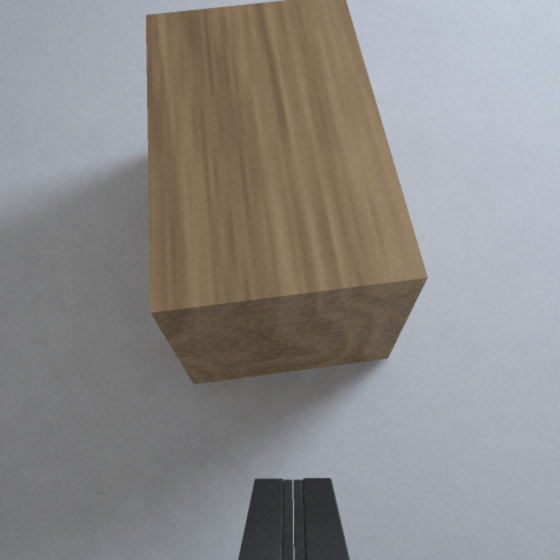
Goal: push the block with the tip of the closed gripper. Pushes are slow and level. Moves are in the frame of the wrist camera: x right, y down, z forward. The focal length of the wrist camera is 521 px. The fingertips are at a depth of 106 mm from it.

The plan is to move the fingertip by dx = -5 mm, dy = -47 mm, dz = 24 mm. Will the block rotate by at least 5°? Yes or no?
No
